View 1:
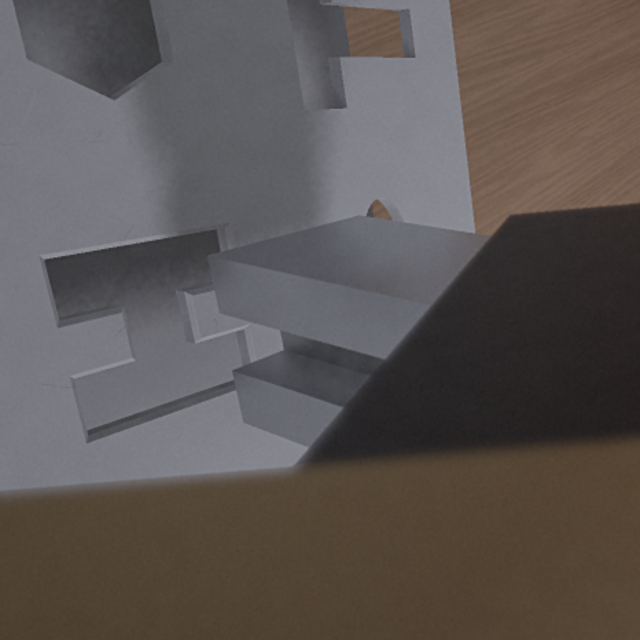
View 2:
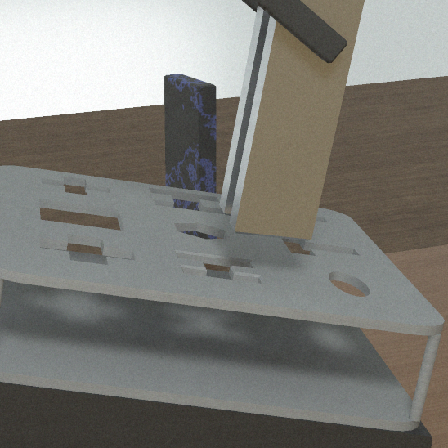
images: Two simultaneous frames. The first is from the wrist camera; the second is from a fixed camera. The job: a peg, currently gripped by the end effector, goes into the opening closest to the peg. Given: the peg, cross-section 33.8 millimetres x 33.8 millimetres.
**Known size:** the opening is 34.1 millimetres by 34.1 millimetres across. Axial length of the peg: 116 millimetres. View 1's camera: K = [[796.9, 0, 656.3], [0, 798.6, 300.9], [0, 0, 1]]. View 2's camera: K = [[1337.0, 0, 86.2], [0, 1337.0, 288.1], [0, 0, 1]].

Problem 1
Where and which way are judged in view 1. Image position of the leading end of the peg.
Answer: (300, 312)
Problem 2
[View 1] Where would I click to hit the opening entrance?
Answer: (163, 325)
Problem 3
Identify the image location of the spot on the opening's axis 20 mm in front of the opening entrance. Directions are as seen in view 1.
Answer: (222, 335)
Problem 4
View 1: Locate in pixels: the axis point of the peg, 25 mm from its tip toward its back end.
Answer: (384, 334)
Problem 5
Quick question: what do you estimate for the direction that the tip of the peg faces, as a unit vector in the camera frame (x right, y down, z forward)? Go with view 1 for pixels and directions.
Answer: [-0.86, -0.16, 0.48]
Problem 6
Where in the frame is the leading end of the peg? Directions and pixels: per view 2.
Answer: (263, 224)
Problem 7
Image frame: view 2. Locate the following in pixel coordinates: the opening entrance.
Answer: (219, 266)
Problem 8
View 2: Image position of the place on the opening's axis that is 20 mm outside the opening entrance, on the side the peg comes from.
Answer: (227, 222)
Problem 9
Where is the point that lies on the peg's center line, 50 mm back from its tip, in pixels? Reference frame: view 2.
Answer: (286, 113)
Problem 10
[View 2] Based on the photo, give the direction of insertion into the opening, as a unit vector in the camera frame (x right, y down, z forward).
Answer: [-0.15, 0.94, 0.30]
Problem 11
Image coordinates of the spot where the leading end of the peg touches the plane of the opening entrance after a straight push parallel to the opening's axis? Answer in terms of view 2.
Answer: (254, 270)
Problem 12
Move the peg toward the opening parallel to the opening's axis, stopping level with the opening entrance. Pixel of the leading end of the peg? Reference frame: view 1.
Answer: (237, 304)
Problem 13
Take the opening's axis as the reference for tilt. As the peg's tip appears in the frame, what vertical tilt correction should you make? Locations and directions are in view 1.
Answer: Tip tilted down
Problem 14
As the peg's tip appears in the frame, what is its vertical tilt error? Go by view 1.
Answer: Tip tilted up
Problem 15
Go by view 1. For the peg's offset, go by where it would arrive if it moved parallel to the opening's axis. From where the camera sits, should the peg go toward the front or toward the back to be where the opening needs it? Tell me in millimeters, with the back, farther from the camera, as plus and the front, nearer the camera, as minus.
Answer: -14 mm
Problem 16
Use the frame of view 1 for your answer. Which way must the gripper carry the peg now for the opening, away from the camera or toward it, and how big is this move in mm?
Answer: Toward the camera, 14 mm.
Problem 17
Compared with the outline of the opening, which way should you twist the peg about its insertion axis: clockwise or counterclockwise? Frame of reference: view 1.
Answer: Twist it clockwise.
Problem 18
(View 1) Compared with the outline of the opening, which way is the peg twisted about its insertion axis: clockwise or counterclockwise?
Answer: It's twisted counterclockwise.
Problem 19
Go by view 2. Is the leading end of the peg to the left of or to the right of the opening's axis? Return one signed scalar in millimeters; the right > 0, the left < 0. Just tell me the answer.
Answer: 16
